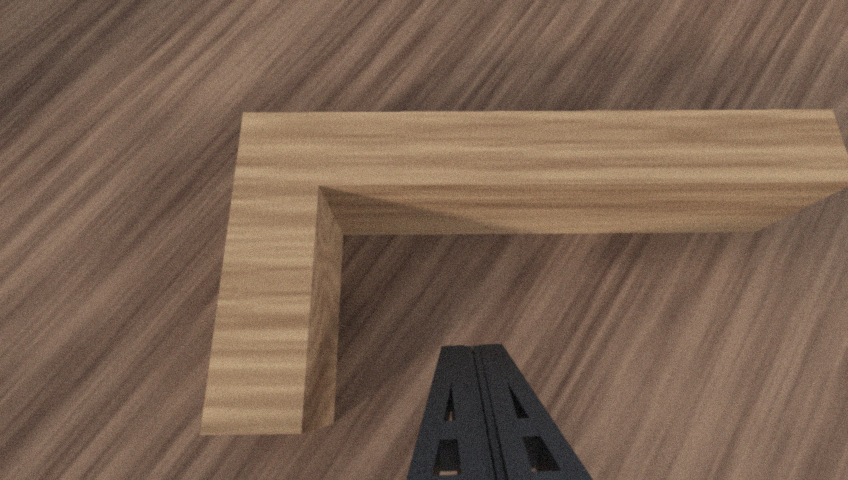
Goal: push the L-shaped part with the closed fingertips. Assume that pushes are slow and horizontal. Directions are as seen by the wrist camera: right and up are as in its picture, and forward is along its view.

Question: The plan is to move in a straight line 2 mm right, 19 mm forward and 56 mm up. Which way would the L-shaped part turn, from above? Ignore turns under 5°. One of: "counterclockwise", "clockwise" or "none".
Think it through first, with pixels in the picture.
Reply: The push goes from (471, 355) to (472, 101).
In the picture, it goes mostly up.
The center of mass is at (466, 212). Projected to the push's height, it's at (470, 199).
The push's line passes through the center of mass.
Pushing up, through the center of mass, slides it with almost no turn.
Answer: none
